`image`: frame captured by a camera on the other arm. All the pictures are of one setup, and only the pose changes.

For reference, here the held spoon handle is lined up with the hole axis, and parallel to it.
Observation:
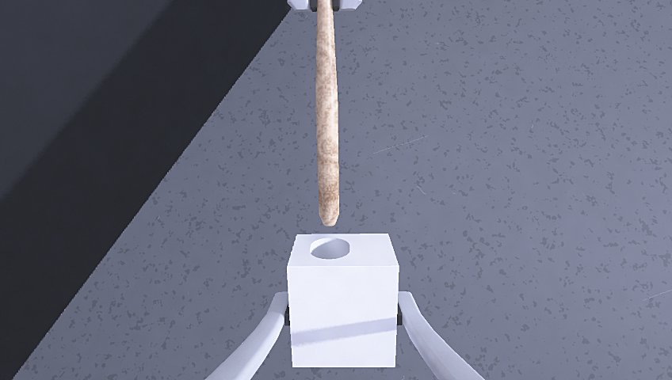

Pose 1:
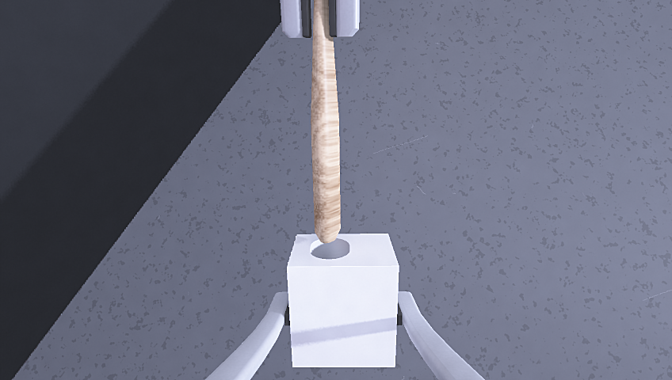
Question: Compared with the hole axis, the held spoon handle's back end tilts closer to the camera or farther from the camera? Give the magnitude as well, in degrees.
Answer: farther, 0.1 degrees
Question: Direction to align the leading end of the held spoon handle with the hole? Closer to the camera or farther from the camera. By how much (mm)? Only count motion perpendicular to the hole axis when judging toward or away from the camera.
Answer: closer, 2 mm
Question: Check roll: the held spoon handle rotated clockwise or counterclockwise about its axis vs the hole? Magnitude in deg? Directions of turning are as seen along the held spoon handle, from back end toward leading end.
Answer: clockwise, 40.5 degrees
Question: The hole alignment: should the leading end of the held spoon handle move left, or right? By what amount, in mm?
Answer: right, 1 mm
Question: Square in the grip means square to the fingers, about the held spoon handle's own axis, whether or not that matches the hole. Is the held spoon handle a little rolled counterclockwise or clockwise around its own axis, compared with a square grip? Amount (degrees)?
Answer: clockwise, 30.8 degrees
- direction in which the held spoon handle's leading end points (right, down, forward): [0.02, 0.96, 0.27]

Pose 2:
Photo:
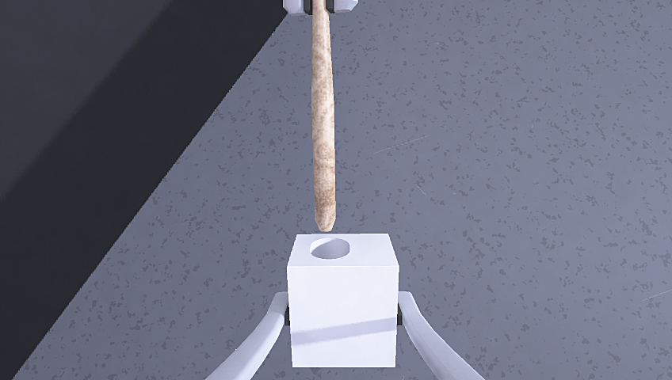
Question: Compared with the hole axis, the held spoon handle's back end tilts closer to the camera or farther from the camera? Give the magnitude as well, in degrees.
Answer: closer, 0.2 degrees
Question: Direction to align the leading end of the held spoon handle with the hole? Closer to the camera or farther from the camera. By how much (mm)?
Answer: farther, 2 mm
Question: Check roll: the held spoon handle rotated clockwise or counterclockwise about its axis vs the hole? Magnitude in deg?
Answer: 0.0 degrees
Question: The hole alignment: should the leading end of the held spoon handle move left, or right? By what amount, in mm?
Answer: right, 1 mm
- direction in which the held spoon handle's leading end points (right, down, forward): [0.01, 0.96, 0.28]

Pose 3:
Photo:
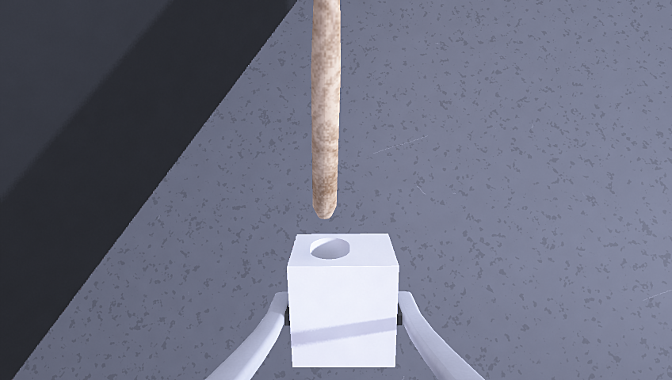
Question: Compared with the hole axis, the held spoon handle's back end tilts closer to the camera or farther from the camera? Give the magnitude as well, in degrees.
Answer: closer, 15.1 degrees
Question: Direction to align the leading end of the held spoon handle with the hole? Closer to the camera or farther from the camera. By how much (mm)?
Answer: farther, 16 mm
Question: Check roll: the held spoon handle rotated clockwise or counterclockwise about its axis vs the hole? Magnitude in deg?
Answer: clockwise, 0.3 degrees
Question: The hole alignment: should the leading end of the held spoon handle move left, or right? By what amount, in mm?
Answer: right, 1 mm
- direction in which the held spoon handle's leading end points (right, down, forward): [-0.03, 0.86, 0.51]

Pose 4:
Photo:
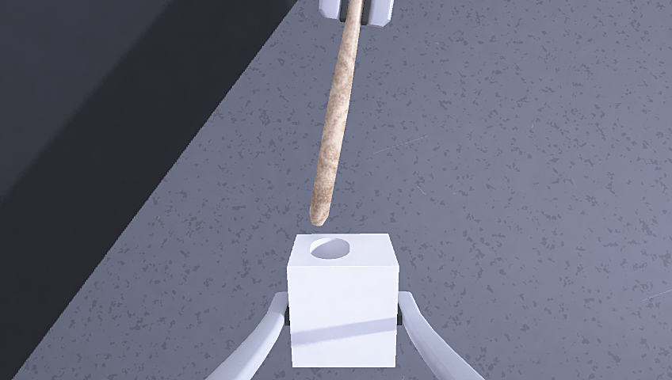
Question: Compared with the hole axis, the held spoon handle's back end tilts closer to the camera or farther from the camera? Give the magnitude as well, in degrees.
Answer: closer, 2.7 degrees
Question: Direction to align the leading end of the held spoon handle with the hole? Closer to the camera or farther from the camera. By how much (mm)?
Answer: closer, 5 mm
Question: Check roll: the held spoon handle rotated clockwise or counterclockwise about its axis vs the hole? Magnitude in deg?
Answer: 0.0 degrees
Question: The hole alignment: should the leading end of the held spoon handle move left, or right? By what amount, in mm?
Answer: right, 4 mm
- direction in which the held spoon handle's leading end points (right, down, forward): [-0.18, 0.94, 0.30]

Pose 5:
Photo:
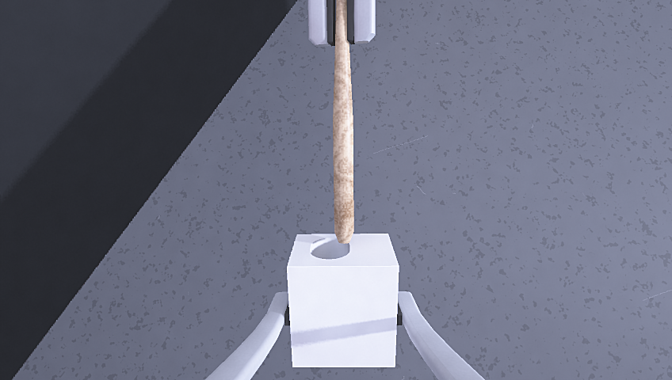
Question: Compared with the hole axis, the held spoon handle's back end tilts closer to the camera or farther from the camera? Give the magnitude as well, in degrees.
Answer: farther, 6.5 degrees
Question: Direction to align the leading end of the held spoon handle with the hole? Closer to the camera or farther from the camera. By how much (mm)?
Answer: closer, 2 mm
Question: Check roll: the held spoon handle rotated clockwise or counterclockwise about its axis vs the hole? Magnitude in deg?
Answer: counterclockwise, 1.0 degrees
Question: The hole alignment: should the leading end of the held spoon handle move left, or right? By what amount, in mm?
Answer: left, 5 mm
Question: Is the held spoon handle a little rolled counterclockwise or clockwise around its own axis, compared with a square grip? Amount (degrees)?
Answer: counterclockwise, 15.0 degrees
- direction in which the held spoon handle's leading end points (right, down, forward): [0.01, 0.99, 0.16]

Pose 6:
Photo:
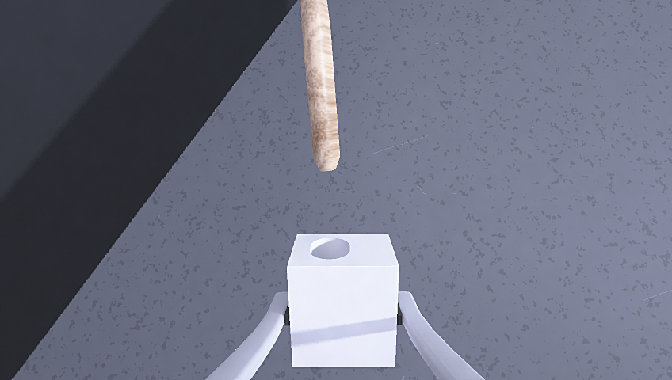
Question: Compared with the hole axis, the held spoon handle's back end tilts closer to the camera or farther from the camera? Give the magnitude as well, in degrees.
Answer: farther, 4.6 degrees
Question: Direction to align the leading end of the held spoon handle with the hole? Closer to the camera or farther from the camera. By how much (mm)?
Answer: farther, 6 mm
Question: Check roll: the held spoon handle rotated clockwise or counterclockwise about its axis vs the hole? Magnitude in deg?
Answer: clockwise, 23.9 degrees
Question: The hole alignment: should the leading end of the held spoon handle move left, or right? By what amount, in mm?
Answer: 0 mm
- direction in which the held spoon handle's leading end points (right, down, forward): [0.08, 0.98, 0.19]

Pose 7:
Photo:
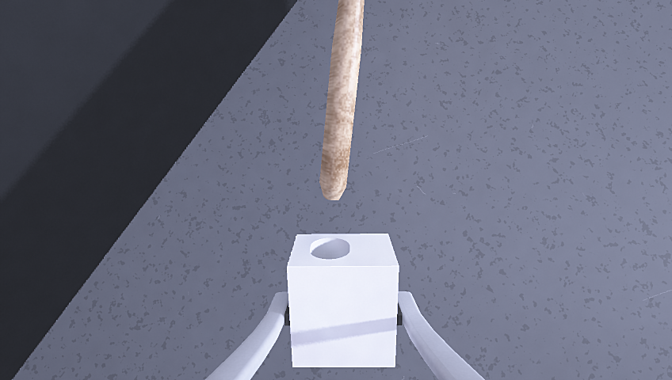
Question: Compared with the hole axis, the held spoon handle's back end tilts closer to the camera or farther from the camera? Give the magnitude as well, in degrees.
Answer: farther, 3.5 degrees
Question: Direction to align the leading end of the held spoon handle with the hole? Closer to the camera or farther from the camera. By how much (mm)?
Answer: farther, 15 mm
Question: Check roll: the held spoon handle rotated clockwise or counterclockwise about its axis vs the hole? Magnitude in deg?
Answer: counterclockwise, 17.6 degrees
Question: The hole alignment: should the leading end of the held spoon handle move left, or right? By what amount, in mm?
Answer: left, 1 mm
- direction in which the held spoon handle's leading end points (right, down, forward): [-0.10, 0.97, 0.21]
